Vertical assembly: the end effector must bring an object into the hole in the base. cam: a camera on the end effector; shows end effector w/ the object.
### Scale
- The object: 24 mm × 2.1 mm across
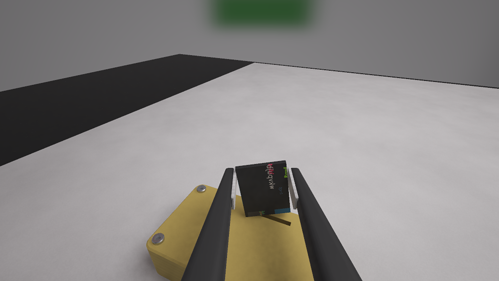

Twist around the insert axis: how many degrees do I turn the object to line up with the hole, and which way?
23°, clockwise
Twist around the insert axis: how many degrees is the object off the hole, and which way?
23°, counterclockwise
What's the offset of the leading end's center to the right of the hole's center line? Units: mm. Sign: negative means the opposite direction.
0
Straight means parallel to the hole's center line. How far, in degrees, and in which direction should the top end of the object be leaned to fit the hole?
9° to the right
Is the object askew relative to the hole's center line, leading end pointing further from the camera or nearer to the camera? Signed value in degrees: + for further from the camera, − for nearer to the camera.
-3
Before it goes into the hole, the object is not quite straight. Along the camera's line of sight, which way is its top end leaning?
Away from the camera
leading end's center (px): (267, 213)
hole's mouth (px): (268, 216)
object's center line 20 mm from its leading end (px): (263, 184)
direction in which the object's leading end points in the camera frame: [0.15, 0.88, 0.46]
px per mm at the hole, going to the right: 1.9
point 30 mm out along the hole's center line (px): (271, 173)
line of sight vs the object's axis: 43 degrees
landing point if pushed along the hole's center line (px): (267, 216)
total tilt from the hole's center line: 10 degrees
